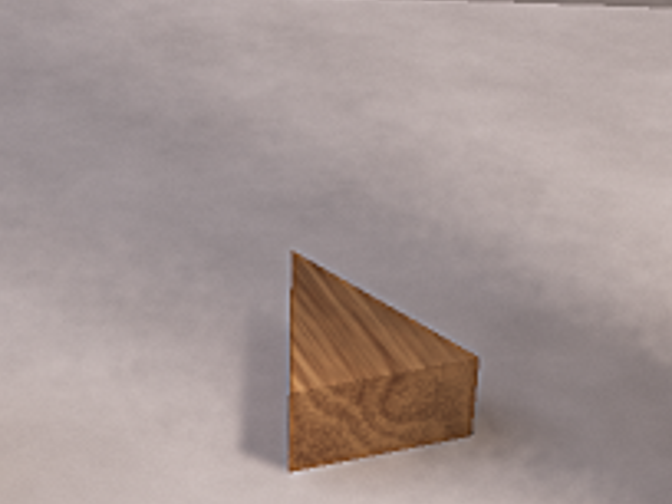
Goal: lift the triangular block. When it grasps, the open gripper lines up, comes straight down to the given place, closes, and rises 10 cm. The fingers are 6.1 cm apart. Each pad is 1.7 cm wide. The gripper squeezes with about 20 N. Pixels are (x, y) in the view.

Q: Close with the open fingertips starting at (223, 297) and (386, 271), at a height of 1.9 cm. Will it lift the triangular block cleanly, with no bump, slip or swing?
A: Yes
